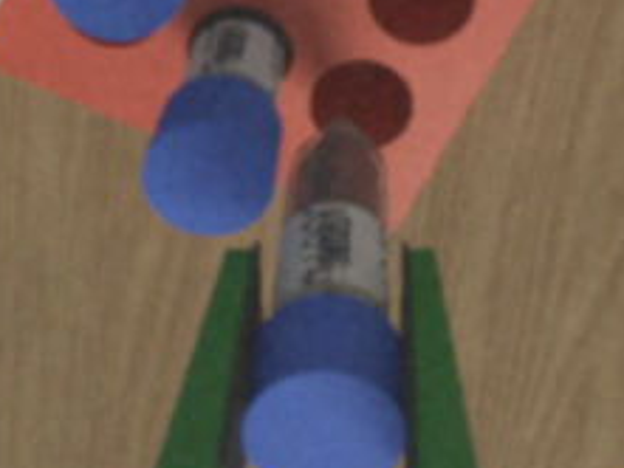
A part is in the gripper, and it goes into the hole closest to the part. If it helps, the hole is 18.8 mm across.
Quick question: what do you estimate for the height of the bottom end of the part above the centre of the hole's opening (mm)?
4 mm

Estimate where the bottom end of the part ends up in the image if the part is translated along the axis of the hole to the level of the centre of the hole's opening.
[341, 115]

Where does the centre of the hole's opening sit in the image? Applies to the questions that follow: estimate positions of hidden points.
[361, 105]

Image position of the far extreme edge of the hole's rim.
[359, 151]

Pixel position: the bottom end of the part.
[341, 126]

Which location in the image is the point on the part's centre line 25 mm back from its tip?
[336, 213]

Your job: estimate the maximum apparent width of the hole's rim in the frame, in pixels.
105 px

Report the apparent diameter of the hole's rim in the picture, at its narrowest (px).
92 px

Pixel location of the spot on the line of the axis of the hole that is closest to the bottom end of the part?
[361, 116]

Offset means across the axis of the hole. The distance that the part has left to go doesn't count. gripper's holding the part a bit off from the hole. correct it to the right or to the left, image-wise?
to the right

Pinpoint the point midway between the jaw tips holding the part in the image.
[331, 288]

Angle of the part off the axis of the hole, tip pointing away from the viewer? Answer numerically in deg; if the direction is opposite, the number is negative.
0

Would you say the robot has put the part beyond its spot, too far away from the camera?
Yes

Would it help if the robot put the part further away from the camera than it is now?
No

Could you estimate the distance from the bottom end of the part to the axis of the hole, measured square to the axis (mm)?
4 mm

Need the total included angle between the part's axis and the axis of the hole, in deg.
0°
